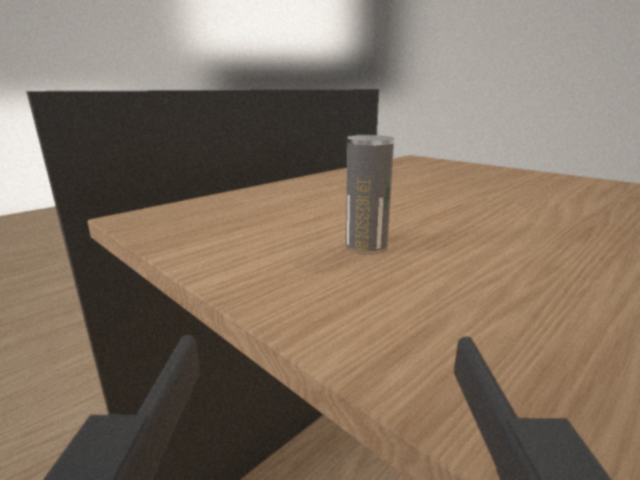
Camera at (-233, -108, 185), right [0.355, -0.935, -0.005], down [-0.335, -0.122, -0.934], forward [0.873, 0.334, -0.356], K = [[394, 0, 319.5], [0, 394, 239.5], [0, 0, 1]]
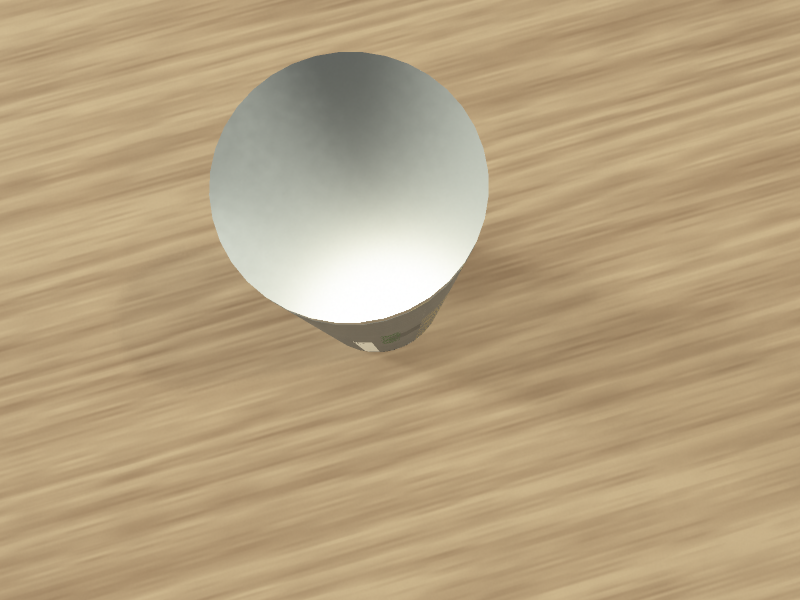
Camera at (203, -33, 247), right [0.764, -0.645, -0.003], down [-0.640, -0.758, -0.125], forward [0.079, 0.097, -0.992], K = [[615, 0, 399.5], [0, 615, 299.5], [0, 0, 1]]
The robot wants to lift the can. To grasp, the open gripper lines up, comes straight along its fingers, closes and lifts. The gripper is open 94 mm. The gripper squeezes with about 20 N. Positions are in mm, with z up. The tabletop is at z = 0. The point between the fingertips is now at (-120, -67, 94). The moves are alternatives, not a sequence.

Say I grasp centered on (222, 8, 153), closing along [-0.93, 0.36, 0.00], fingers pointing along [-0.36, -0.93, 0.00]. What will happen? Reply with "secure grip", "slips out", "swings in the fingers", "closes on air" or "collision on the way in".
closes on air

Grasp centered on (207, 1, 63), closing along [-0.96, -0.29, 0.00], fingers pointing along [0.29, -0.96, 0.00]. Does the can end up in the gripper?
Yes.

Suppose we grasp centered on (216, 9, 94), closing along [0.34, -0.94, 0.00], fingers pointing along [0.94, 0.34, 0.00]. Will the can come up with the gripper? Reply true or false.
true

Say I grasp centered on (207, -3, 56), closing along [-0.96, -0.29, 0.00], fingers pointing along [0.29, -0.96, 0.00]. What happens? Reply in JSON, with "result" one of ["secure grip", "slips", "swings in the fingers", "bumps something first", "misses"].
{"result": "secure grip"}
